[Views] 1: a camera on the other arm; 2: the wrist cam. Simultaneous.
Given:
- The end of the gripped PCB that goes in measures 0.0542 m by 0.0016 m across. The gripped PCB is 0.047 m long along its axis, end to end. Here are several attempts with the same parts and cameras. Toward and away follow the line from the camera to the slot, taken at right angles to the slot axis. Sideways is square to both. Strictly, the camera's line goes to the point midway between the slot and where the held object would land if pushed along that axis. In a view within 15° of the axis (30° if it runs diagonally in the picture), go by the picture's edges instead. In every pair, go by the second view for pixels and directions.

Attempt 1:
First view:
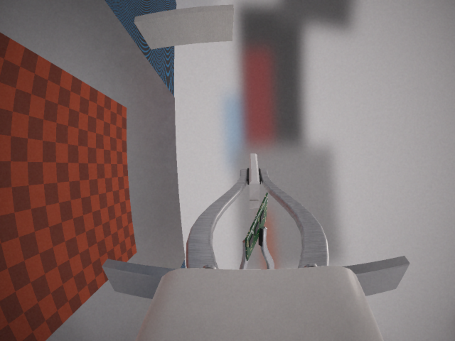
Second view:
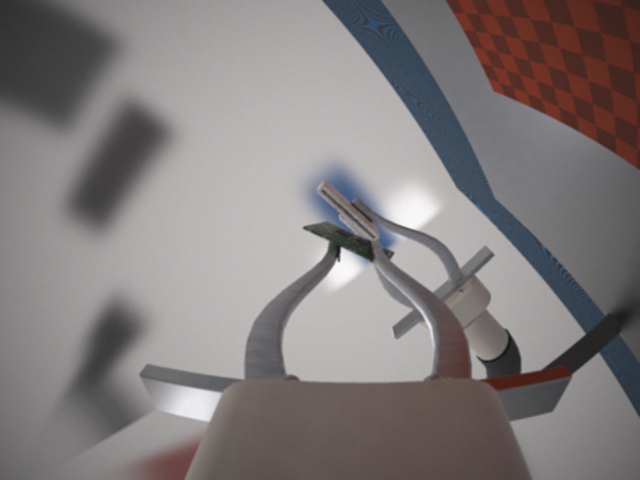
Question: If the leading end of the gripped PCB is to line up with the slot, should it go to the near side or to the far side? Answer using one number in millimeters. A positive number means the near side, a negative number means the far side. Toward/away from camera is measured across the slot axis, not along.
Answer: 12.7
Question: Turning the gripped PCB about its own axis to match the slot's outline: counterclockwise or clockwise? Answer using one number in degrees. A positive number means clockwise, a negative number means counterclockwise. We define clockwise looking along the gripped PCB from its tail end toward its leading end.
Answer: 22
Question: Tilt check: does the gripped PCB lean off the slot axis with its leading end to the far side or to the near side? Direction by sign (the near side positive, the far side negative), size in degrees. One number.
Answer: -14
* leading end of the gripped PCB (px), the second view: (360, 237)
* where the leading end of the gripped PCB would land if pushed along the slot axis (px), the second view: (359, 229)
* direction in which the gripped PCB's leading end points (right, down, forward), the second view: [0.33, -0.12, 0.93]

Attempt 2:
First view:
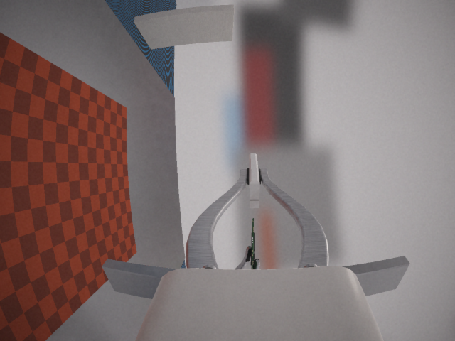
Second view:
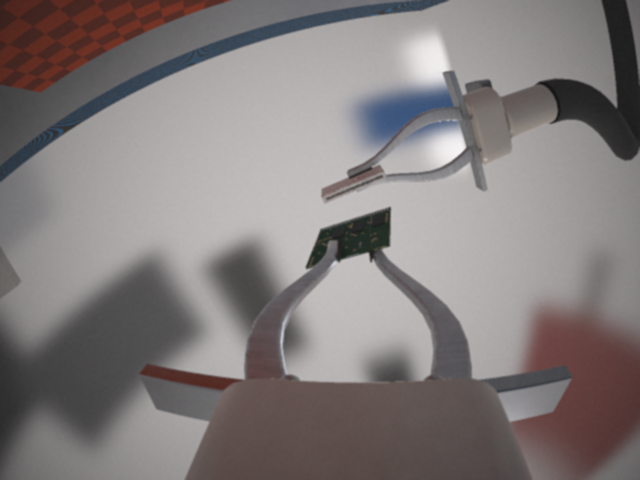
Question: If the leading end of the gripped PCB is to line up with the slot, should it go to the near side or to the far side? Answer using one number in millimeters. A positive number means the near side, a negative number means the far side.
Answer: 0.8
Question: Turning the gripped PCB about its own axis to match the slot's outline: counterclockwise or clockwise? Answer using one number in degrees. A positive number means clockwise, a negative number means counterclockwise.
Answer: 1
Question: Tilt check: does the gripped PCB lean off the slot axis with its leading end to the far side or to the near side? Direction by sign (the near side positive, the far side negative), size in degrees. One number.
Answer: 2
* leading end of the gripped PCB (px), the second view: (354, 218)
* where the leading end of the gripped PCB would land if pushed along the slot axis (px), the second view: (348, 189)
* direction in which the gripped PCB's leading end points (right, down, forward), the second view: [0.20, -0.54, 0.82]

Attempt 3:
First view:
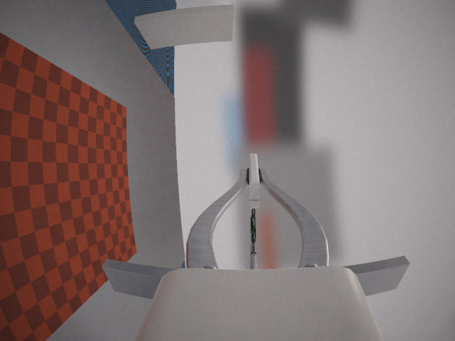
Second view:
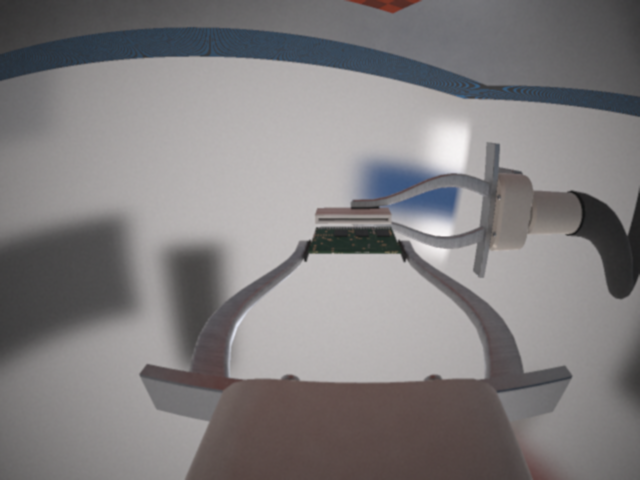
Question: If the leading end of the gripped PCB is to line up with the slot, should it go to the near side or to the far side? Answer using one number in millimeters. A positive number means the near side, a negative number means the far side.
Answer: 0.0
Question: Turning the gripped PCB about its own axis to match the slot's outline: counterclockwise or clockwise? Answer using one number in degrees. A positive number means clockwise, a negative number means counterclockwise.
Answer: 0
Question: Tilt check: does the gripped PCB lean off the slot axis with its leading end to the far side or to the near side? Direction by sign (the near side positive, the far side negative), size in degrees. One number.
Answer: 0
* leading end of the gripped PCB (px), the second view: (353, 227)
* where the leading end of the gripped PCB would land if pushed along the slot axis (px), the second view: (353, 219)
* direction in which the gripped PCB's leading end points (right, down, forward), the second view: [0.09, -0.34, 0.94]

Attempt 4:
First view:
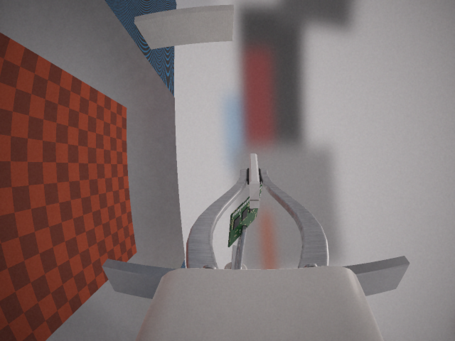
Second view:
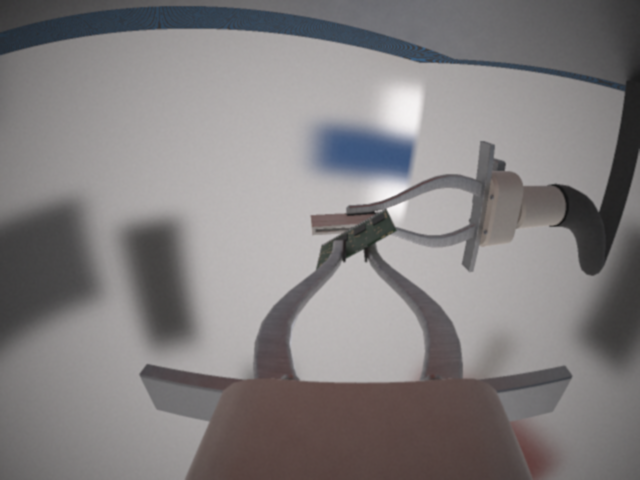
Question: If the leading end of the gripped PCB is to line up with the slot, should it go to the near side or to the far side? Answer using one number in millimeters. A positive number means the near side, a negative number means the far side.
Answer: -5.0
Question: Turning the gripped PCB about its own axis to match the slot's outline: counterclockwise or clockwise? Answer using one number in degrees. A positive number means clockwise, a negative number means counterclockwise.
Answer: 31
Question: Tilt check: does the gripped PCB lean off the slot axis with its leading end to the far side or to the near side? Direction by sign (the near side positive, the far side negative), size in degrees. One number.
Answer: -9
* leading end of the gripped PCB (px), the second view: (353, 227)
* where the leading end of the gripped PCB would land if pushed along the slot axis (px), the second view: (351, 222)
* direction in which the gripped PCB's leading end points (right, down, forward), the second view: [0.09, -0.34, 0.94]

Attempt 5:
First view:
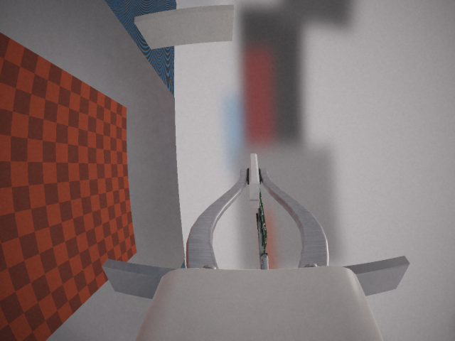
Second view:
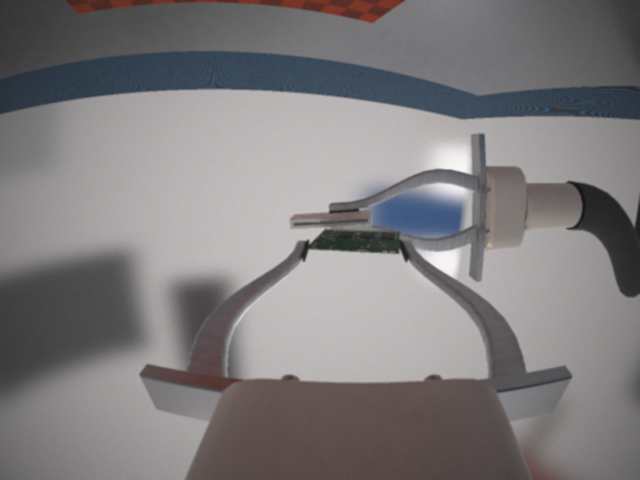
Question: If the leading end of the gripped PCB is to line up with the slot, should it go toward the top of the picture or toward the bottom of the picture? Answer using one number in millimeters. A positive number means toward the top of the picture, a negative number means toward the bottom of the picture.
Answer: 4.9
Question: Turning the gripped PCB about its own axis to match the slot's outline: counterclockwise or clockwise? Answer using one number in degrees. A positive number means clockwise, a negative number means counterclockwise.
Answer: -3
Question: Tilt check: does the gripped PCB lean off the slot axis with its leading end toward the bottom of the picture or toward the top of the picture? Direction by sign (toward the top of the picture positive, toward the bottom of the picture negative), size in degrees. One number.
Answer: 1
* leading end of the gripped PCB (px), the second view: (361, 230)
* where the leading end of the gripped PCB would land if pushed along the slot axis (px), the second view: (361, 229)
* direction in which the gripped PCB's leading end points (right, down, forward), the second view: [0.24, -0.27, 0.93]
